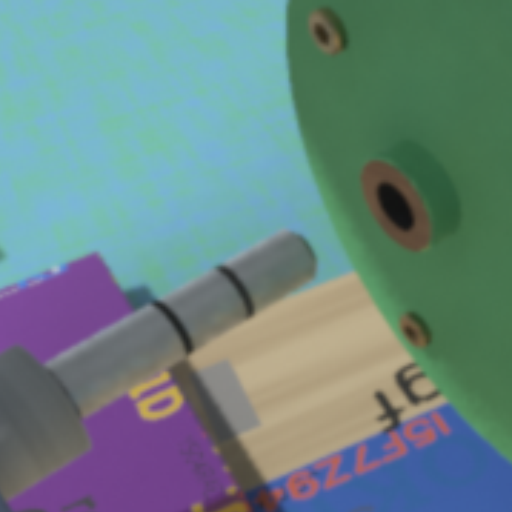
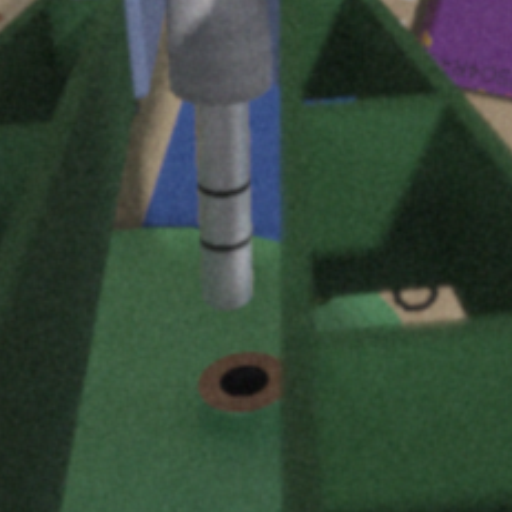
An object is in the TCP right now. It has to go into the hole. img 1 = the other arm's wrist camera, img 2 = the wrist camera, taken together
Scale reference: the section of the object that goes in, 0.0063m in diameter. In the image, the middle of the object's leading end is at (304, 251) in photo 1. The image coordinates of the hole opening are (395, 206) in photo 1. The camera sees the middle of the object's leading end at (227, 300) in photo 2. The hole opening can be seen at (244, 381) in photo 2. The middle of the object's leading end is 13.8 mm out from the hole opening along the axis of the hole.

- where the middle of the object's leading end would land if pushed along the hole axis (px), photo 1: (398, 193)
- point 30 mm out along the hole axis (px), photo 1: (180, 339)
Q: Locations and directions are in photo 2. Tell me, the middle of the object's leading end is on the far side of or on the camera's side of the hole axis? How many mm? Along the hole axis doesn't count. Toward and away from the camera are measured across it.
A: 2 mm to the camera's side
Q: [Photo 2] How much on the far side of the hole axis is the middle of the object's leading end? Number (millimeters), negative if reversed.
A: -2
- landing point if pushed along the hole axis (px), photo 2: (233, 392)
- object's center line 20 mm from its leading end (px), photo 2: (223, 158)
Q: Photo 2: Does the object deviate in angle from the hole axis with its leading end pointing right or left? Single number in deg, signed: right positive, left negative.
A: -2
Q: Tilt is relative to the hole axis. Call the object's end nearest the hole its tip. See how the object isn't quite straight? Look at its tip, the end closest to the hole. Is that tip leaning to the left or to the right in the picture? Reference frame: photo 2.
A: Left
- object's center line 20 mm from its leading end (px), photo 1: (144, 344)
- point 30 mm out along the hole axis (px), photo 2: (231, 177)
